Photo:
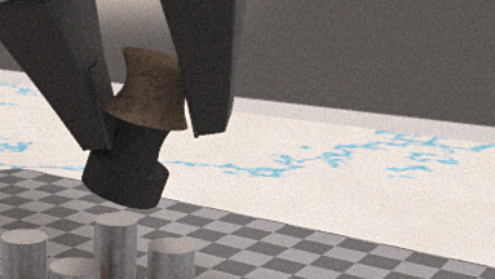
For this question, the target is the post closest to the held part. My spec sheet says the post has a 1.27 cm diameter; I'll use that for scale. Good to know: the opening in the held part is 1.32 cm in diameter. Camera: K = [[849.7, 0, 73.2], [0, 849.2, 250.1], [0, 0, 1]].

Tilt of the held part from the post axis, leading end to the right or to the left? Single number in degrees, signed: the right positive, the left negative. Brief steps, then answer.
Leading end at (119, 190)
30 mm back along its center line: (155, 91)
If it were straight, that would be at (122, 84)
The difference has a component of 32.7 px to the right
At about 3.7 px/mm, that's 32.7 / 3.7 = 8.8 mm
Its rear end leans asin(8.8 / 30) = 17° that way, so its leading end points to the left
Answer: -17
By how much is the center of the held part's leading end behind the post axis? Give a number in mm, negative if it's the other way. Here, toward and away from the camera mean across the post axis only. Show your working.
Leading end at (119, 190), post at (115, 219)
Gap along the axis ≈ 9.3 mm
Pushed straight on, it lands at (118, 221)
Its miss has a component of 2.2 px toward the viewer
Scale that way ≈ 1.06 px/mm
Offset = 2.2 / 1.06 = 2.1 mm
Answer: -2.1
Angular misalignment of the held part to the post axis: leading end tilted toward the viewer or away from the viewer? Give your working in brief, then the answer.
If it were straight, the held part would be seen about 74° from end-on
It's seen about 70° from end-on
Its rear end leans 74 - 70 = 4° toward the viewer, so its leading end points away from the viewer
Answer: away
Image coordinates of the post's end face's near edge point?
(115, 226)
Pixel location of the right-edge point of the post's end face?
(137, 219)
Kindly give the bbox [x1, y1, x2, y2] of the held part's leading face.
[81, 172, 158, 209]
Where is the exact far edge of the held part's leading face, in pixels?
(120, 176)
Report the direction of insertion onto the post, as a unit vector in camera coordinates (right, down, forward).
[-0.01, 0.94, 0.34]
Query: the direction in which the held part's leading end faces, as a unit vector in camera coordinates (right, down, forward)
[-0.30, 0.86, 0.41]
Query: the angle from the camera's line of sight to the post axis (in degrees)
72 deg
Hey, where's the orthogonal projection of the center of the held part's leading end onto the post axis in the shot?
(116, 188)
